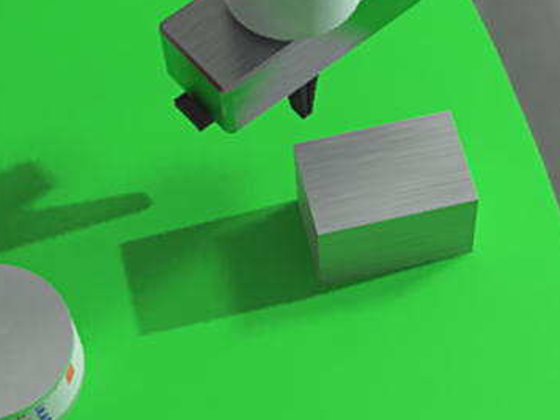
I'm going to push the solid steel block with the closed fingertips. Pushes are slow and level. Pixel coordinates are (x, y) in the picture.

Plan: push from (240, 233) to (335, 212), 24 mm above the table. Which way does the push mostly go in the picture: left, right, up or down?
right

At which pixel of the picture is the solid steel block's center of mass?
(384, 199)

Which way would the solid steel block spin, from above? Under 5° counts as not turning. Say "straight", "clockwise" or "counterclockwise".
straight
